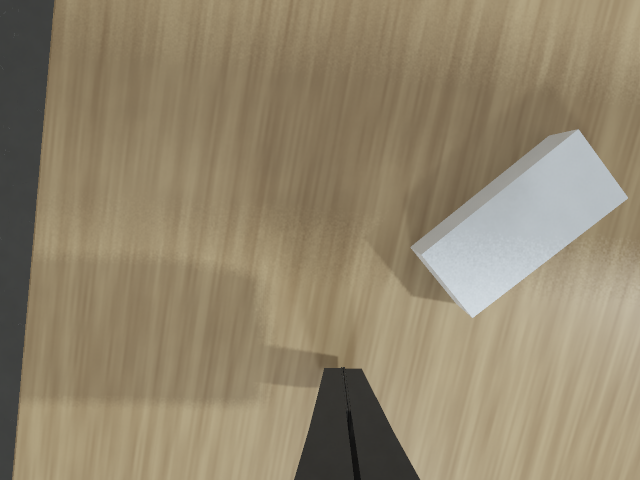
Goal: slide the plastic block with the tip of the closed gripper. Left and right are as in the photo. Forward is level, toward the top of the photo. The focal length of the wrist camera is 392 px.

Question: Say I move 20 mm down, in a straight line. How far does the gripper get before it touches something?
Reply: About 7 mm

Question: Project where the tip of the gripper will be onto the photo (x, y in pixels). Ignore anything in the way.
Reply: (339, 360)

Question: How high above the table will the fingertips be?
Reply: -13 mm
